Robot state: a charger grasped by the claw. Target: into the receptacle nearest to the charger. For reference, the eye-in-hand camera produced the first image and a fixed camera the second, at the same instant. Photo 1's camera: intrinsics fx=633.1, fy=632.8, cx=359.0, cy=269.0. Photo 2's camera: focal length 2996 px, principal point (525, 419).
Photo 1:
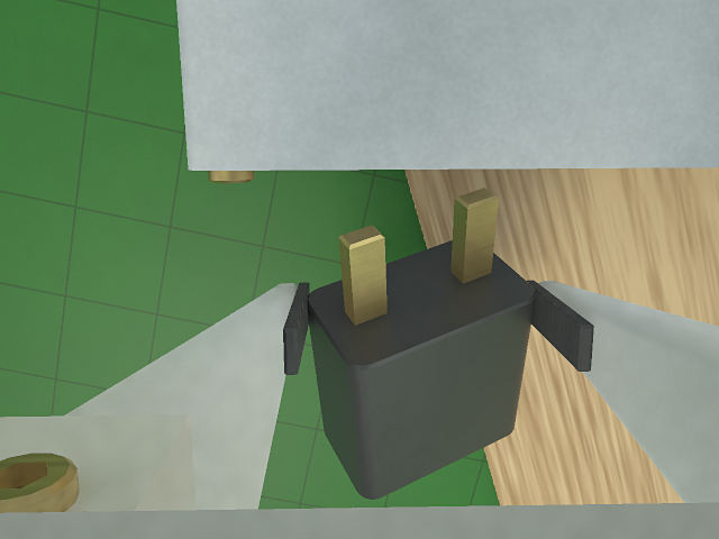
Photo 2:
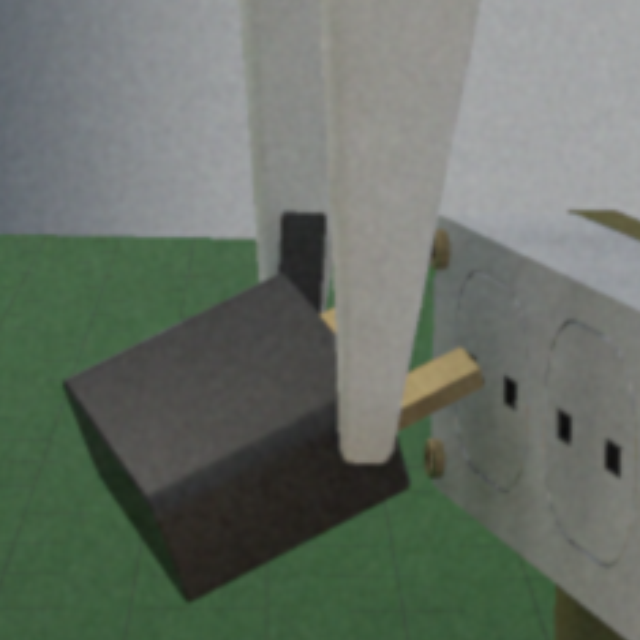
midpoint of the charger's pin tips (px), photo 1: (420, 214)
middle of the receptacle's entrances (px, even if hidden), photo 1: (406, 158)
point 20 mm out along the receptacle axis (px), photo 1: (405, 269)
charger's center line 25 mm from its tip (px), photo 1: (419, 324)
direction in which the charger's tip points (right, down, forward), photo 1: [-0.05, -0.78, -0.63]
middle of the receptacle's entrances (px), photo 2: (489, 380)
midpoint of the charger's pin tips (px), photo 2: (442, 329)
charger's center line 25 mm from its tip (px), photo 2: (302, 400)
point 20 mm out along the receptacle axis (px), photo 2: (368, 383)
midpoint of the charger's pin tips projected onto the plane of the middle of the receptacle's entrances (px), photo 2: (494, 328)
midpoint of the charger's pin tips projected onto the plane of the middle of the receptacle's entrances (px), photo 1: (421, 161)
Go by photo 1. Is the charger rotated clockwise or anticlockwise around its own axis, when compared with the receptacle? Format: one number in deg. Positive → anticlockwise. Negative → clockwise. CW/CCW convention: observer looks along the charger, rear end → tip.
-24.9
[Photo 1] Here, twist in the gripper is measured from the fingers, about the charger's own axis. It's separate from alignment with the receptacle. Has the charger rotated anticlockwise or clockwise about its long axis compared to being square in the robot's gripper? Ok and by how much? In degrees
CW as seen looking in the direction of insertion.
25.6° clockwise
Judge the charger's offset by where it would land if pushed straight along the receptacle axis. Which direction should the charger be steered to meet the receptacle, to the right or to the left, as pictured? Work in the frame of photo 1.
It should be steered to the left.
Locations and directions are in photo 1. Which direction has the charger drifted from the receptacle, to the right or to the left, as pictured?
It has drifted to the right.
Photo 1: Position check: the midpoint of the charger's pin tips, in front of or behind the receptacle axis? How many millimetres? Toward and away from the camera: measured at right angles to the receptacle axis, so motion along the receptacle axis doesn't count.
8.5 mm in front
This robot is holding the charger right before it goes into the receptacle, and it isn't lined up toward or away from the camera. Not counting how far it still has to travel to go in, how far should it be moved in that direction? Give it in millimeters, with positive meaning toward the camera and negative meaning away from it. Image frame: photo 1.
-8.5 mm
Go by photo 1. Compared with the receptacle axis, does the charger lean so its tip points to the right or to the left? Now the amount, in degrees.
0.7° left
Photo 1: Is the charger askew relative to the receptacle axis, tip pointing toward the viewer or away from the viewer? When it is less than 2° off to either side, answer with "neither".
toward
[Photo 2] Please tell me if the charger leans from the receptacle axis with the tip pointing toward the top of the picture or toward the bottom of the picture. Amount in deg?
24.9° up
